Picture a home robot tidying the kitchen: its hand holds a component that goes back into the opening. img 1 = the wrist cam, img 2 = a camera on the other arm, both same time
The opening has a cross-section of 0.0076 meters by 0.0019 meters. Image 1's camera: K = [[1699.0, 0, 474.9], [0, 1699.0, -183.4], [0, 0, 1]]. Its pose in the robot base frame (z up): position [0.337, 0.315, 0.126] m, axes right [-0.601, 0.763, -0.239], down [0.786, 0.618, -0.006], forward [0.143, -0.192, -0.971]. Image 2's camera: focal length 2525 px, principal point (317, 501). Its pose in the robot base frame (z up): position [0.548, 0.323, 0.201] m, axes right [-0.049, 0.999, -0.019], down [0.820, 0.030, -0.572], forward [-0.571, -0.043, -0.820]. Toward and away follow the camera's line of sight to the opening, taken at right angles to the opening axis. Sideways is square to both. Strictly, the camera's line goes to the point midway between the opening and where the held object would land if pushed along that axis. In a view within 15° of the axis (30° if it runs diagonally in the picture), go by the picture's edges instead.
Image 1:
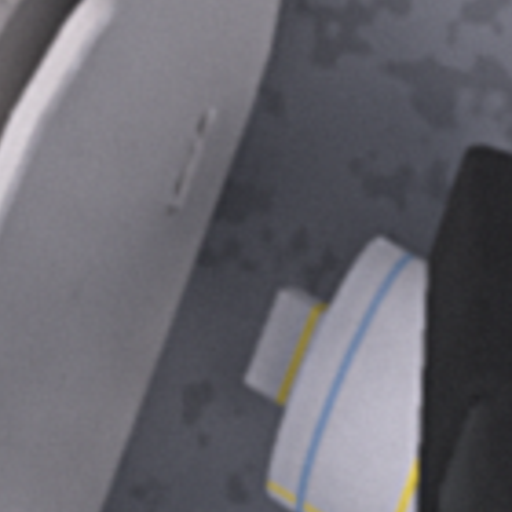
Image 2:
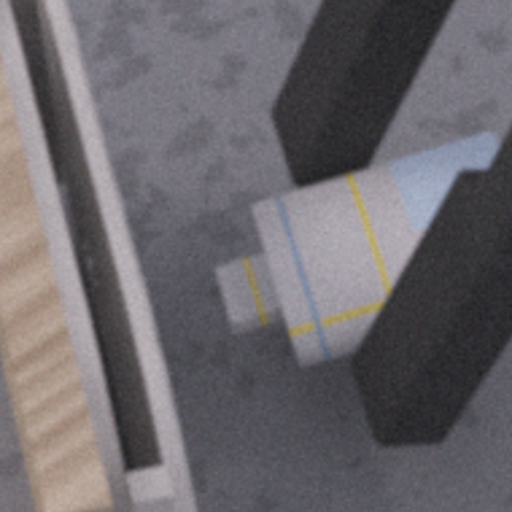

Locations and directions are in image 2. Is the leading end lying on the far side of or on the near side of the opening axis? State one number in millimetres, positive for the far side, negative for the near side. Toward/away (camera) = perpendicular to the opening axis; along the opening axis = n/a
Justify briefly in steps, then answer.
Image 2: leading end at (224, 300), opening at (107, 253)
Image 1: leading end at (267, 333), opening at (191, 162)
Let g be the gap along the axis, d the offset away from image 2's camera, and s the offset downward in image 2
s ≈ 6.8 mm
In image 2 it looks 10.3 mm out along the axis: 1.0 g - 0.06 d = 10.3
In image 1 it looks 8.5 mm across the axis (down is positive): -0.86 d + 0.51 s = 8.5
Solving: g = 9.9 mm, d = -5.9 mm
=> -5.9

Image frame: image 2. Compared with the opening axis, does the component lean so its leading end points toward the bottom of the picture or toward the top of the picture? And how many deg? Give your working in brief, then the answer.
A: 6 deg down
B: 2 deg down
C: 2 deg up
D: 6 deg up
Leading end at (224, 300)
10 mm back along its center line: (323, 270)
If it were straight, that would be at (324, 280)
The difference has a component of 10.1 px toward the top of the picture
At about 10.29 px/mm, that's 10.1 / 10.29 = 1.0 mm
Its rear end leans asin(1.0 / 10) = 6° that way, so its leading end points toward the bottom of the picture
=> A

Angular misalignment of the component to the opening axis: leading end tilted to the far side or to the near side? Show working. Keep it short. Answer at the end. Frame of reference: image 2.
Leading end at (224, 300)
10 mm back along its center line: (323, 270)
If it were straight, that would be at (324, 280)
The difference has a component of 1.8 px to the near side
At about 1.48 px/mm, that's 1.8 / 1.48 = 1.2 mm
Its rear end leans asin(1.2 / 10) = 7° that way, so its leading end points to the far side
=> Far side

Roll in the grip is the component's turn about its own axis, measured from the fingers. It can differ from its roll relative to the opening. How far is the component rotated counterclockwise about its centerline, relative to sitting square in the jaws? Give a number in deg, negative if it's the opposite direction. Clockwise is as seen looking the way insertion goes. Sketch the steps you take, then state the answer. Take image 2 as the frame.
Across its leading end, its midline runs from (216, 272) to (233, 328)
Square in the fingers, that would run from (215, 269) to (234, 331)
So it's rolled about 8° clockwise
=> -8

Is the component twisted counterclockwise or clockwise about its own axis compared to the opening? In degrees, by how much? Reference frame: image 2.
1 deg clockwise
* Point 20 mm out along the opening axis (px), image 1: (437, 279)
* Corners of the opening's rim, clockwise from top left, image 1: (203, 117), (213, 113), (178, 207), (168, 212)
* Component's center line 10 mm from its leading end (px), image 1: (383, 401)
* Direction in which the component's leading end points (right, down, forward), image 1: [-0.85, -0.36, 0.37]
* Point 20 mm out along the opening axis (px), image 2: (303, 214)
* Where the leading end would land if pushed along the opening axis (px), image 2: (124, 321)
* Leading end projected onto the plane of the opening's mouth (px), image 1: (148, 274)

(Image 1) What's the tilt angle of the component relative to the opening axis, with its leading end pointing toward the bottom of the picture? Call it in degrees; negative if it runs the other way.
-3

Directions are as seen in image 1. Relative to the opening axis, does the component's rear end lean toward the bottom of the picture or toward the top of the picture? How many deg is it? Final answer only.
3 deg down
